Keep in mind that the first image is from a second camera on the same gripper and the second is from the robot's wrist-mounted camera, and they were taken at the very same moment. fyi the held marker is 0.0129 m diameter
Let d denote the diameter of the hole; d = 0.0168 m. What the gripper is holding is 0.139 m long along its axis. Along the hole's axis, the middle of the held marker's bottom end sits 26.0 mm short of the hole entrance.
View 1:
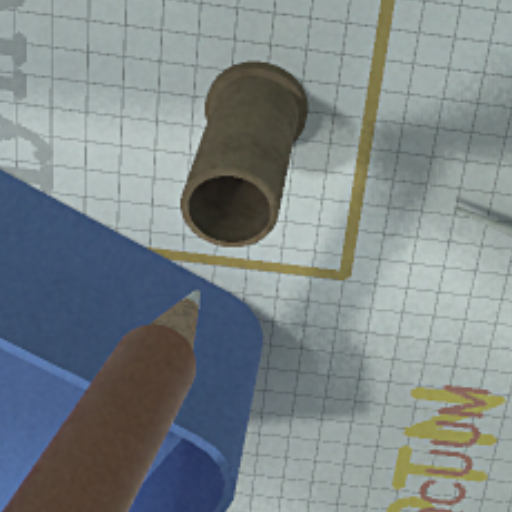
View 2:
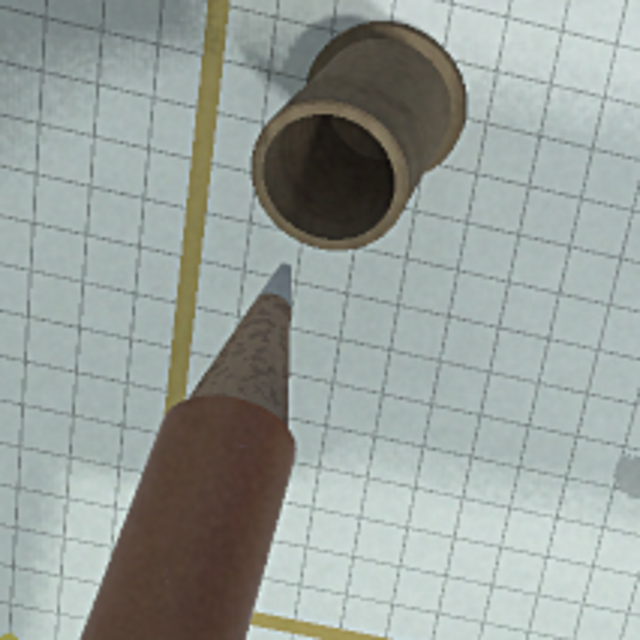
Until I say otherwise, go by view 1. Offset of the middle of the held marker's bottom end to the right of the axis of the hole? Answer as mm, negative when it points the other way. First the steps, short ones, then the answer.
Leading end at [196, 293], hole at [229, 209]
Gap along the axis ≈ 26.0 mm
Pushed straight in, it lands at [222, 202]
Its miss has a component of 8.3 px left
Scale that way ≈ 4.96 px/mm
Offset = 8.3 / 4.96 = 1.7 mm
So: -1.7
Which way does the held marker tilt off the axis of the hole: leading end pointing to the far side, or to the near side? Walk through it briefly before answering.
If it were straight, the held marker would be seen about 44° from end-on
It's seen about 27° from end-on
Its tail end leans 44 - 27 = 17° to the near side, so its leading end points to the far side
So: Far side
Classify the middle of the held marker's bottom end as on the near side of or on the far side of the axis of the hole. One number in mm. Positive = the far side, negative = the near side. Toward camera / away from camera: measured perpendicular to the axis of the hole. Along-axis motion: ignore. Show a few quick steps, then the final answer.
View 1: leading end at [196, 293], hole at [229, 209]
View 2: leading end at [285, 267], hole at [329, 178]
Let g be the gap along the axis, d the offset away from view 1's camera, and s the offset to the right in view 1
s ≈ -1.7 mm
In view 1 it looks 15.4 mm out along the axis: 0.63 g + 0.77 d = 15.4
In view 2 it looks 10.8 mm out along the axis: 0.39 g - 0.88 d + 0.28 s = 10.8
Solving: g = 26.0 mm, d = -1.3 mm
So: -1.3
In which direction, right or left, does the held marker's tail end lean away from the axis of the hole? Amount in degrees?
Left, 7 deg
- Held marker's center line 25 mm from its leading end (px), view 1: [156, 361]
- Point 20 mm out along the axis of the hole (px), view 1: [210, 278]
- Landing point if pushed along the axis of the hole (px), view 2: [338, 192]
